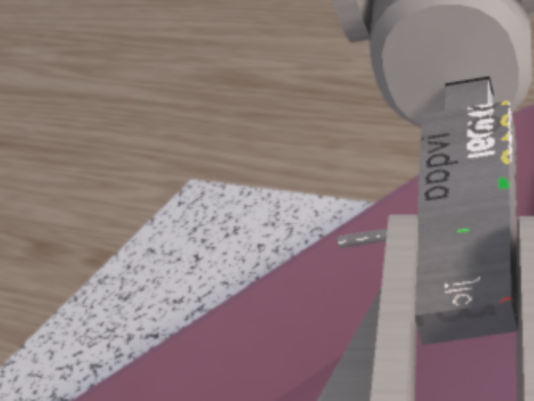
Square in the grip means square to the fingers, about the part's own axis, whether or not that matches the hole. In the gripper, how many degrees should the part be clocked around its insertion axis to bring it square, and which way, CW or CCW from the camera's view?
12° CW
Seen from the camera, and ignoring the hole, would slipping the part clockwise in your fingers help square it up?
Yes
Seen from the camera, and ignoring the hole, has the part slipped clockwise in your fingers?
No
